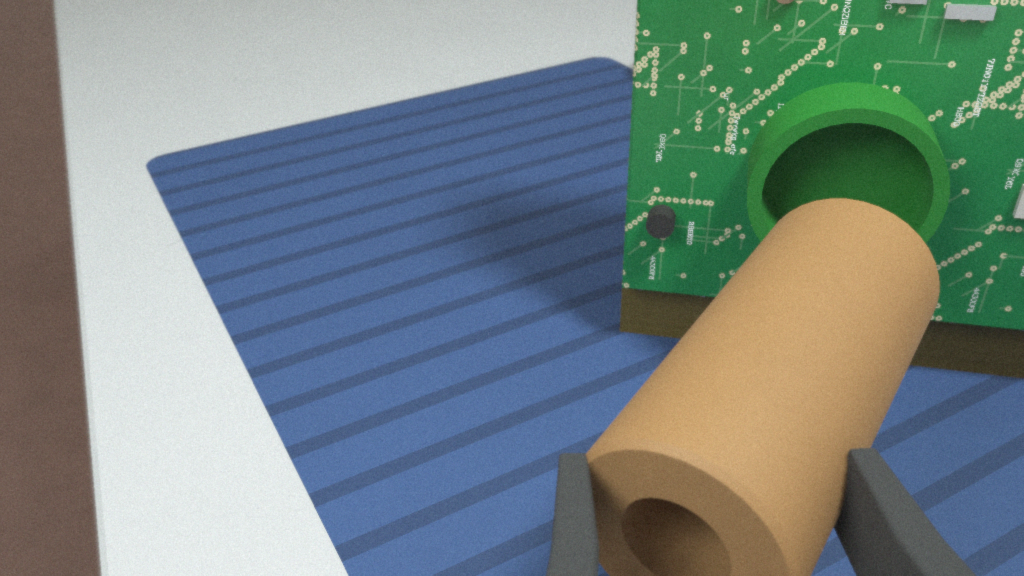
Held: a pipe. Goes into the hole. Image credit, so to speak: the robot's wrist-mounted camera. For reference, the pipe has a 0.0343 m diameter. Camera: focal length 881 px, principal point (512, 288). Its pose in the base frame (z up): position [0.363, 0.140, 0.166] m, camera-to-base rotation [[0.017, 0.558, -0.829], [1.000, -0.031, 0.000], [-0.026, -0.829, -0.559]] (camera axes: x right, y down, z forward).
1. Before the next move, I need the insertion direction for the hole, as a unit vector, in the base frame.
[-0.97, 0.24, 0.00]
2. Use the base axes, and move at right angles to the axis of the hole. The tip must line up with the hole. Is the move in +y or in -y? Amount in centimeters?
0.37 cm +y
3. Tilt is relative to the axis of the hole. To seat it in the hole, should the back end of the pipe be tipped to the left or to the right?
right
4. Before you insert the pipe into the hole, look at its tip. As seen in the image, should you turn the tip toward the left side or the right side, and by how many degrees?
The left side, 20 degrees
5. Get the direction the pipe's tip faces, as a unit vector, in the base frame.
[-0.82, 0.57, 0.00]
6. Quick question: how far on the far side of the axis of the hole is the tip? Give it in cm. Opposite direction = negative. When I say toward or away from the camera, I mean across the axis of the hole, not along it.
-0.52
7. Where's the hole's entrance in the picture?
(845, 198)
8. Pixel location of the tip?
(845, 277)
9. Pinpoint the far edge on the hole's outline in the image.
(855, 265)
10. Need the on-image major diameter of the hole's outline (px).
173
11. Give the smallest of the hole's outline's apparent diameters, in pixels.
141
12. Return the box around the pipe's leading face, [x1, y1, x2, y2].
[761, 199, 939, 351]
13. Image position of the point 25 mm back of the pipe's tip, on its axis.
(803, 343)
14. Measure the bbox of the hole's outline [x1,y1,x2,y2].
[761, 123, 933, 266]
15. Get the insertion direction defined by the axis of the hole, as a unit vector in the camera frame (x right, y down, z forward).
[0.23, -0.55, 0.80]
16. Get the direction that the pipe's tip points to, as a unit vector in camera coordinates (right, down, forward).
[0.56, -0.48, 0.68]
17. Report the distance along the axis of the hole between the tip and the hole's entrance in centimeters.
4.25 cm
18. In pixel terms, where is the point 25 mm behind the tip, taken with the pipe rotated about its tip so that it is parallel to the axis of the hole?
(856, 354)
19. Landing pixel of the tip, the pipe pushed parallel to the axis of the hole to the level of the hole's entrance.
(831, 181)
